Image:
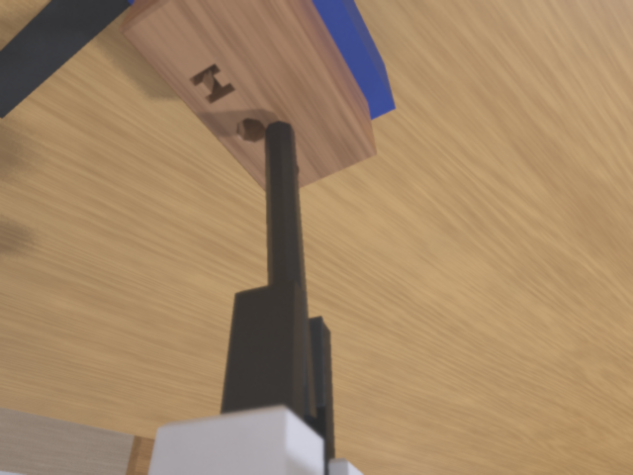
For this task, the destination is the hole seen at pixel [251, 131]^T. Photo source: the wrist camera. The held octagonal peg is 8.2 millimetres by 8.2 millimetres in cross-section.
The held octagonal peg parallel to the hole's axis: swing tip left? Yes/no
no
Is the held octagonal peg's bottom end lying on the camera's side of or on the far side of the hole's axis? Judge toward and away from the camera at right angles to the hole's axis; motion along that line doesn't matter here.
camera's side
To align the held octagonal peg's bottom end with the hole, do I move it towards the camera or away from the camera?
away
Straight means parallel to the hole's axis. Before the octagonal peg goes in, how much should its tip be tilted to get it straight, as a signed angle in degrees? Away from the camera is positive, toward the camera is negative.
+6°
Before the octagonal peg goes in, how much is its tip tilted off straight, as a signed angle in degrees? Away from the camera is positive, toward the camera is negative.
-6°
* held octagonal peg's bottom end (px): [279, 132]
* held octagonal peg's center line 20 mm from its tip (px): [282, 183]
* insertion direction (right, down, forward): [-0.03, -0.75, 0.66]
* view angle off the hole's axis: 37°
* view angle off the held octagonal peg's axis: 43°
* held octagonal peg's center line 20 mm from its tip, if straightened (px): [277, 177]
